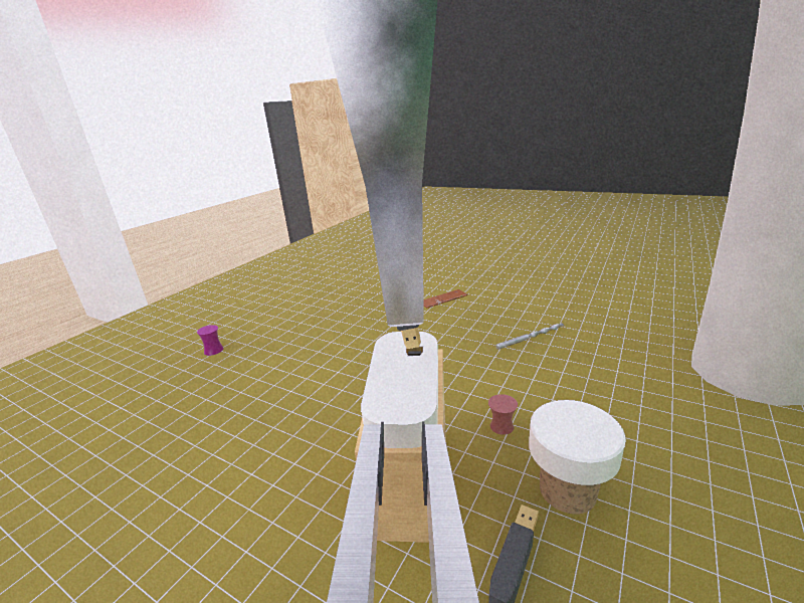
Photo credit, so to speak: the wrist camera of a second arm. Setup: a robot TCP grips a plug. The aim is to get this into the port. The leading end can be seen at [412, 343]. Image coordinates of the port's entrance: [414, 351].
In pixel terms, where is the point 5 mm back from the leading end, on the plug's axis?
[410, 335]
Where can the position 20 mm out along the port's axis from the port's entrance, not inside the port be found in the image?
[411, 317]
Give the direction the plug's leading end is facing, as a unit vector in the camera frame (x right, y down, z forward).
[0.20, 0.84, 0.51]
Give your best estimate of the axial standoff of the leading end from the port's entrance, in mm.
8.8 mm
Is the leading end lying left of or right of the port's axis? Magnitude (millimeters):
left, 0.5 mm
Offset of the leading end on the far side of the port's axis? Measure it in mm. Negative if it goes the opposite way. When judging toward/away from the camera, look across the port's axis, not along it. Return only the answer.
-6.0
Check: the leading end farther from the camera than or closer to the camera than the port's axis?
closer
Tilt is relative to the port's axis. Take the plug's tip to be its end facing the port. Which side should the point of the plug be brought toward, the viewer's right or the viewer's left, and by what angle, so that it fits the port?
The viewer's left, 7°
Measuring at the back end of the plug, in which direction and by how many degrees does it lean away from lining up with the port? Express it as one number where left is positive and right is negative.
+7°
